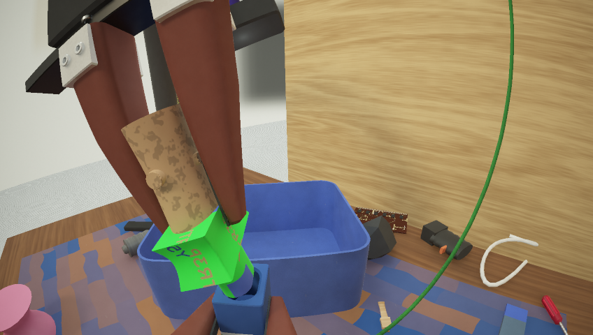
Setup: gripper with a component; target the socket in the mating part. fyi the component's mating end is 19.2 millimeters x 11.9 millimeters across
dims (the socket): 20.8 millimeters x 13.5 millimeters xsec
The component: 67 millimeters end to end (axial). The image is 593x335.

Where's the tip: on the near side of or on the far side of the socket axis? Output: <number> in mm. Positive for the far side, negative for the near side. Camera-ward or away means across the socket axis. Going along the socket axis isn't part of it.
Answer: -5.1
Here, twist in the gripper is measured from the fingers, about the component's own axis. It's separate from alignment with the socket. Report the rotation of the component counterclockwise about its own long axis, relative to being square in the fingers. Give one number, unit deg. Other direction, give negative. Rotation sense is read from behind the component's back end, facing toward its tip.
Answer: 2
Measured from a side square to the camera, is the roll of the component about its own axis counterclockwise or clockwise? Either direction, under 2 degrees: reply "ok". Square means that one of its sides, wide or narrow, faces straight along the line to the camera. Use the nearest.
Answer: Clockwise
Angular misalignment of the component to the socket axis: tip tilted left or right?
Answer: Right
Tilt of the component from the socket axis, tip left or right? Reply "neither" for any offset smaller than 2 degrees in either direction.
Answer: Right
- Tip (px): [240, 280]
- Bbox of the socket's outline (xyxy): [224, 267, 259, 298]
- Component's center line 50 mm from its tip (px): [175, 164]
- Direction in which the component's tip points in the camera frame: [0.33, 0.89, 0.31]
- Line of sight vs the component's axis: 55 degrees
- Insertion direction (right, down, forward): [0.00, 0.96, 0.28]
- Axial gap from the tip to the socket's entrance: 5.0 mm
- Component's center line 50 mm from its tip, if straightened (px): [226, 153]
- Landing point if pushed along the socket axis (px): [241, 290]
